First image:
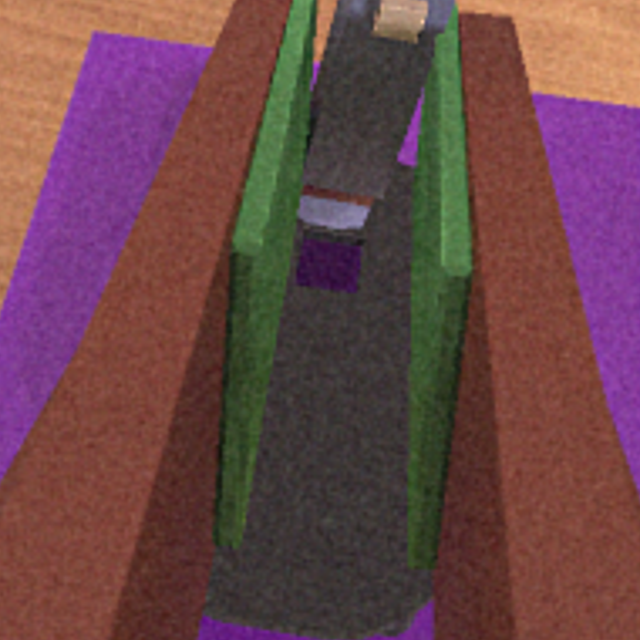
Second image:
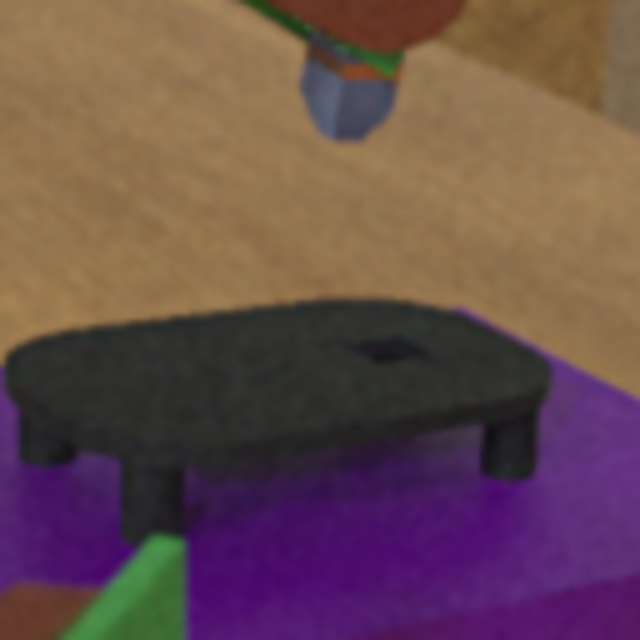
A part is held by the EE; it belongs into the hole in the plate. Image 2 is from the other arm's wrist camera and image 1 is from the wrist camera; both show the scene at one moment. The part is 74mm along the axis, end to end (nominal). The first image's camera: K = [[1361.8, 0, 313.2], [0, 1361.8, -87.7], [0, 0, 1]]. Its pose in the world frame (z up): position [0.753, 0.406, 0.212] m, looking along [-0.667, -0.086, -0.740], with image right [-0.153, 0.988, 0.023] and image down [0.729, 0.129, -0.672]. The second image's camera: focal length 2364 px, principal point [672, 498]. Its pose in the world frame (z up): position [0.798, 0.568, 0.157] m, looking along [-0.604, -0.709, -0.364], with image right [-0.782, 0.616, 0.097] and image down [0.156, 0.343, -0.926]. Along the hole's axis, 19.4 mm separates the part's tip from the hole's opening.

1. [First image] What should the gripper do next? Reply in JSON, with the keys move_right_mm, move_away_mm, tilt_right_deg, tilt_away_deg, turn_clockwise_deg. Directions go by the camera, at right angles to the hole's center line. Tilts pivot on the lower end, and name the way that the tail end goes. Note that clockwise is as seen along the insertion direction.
{"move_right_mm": 0.7, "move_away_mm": 6.0, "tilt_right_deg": -8, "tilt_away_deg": -4, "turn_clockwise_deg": 3}

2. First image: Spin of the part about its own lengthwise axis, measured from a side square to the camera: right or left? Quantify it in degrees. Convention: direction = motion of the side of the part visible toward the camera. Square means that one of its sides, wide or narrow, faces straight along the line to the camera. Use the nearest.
right, 10°
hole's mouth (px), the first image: [329, 260]
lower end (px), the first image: [324, 212]
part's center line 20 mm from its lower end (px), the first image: [372, 62]
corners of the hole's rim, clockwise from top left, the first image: [303, 228], [364, 237], [356, 293], [293, 283]
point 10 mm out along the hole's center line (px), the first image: [332, 208]
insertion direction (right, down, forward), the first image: [-0.02, 0.67, 0.74]
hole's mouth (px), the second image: [388, 348]
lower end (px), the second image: [338, 136]
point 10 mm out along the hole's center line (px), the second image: [394, 239]
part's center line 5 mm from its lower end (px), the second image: [349, 80]
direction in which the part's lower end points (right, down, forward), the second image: [-0.25, 0.88, 0.40]
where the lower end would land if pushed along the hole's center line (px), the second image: [328, 356]
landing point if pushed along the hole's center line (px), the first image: [318, 316]
